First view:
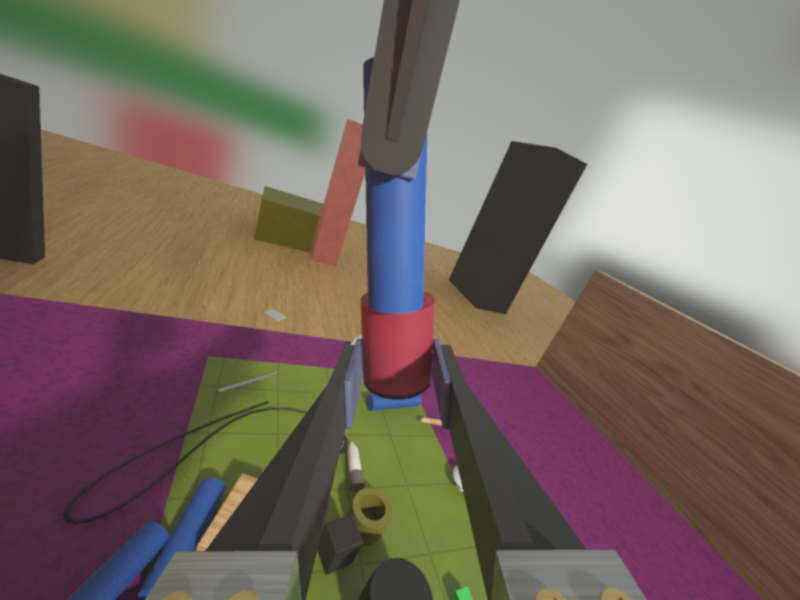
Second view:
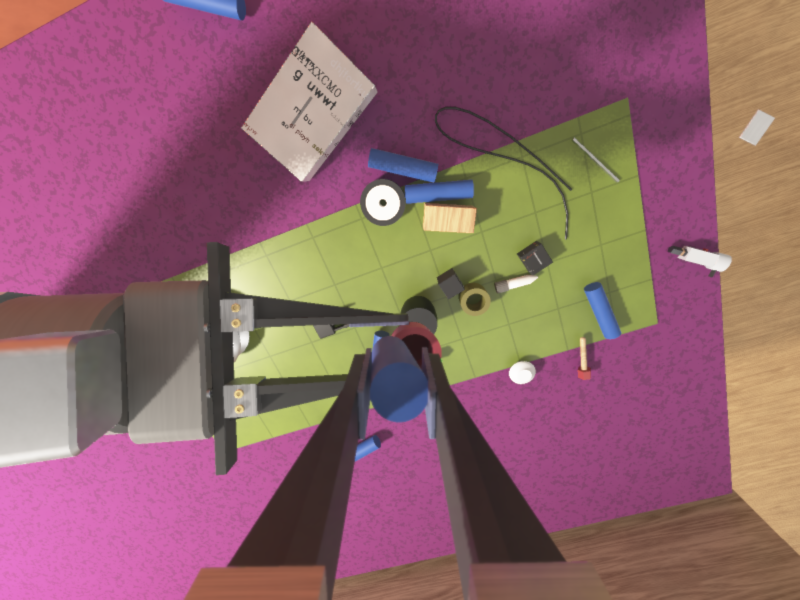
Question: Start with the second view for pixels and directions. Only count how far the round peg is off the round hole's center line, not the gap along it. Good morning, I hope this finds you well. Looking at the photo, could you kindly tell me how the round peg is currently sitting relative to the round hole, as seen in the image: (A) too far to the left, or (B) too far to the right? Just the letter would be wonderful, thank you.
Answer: A

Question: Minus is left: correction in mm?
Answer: 13 mm

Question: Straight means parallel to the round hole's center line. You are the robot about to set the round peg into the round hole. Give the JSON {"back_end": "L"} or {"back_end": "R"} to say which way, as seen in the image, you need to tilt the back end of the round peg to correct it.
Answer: {"back_end": "L"}

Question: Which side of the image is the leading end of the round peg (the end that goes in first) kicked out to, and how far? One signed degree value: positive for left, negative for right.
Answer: 4°
